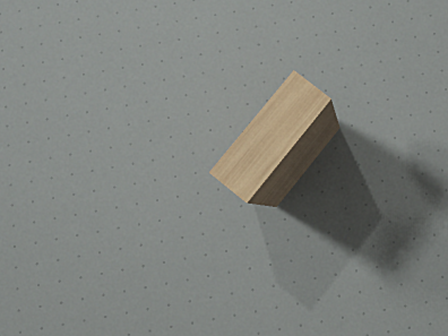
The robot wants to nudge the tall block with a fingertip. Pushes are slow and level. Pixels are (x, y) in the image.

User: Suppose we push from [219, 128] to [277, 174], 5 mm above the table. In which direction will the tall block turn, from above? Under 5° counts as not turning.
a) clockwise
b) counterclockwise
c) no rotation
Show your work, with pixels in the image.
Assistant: In the image, it goes mostly right.
The center of mass is at [284, 146]. Projected to the push's height, it's at [293, 154].
The push's line passes below the center of mass.
Pushing right, below the center of mass, turns it counterclockwise.
Answer: b
